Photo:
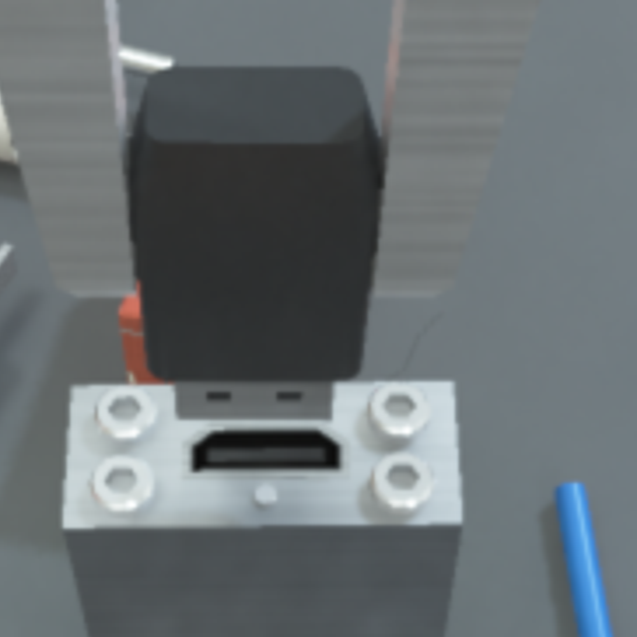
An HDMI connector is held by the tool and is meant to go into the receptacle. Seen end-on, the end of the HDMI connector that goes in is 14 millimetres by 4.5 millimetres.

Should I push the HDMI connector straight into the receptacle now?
Not yet. Tilt the HDMI connector's upper end 2.2° away from the camera, pivoting on its leading end. Move the HDMI connector 0.9 mm right. Then slide it straight in.
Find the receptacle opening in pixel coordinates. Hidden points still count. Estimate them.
[265, 450]
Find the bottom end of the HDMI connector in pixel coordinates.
[254, 401]
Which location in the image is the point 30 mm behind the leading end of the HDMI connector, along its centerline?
[254, 184]
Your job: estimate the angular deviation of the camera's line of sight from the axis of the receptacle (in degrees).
33.3°
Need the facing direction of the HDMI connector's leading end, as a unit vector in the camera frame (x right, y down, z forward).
[0.00, 0.47, 0.88]
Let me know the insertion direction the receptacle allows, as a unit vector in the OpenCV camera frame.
[0.02, 0.50, 0.87]
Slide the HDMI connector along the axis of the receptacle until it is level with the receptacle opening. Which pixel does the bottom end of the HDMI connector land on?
[256, 454]
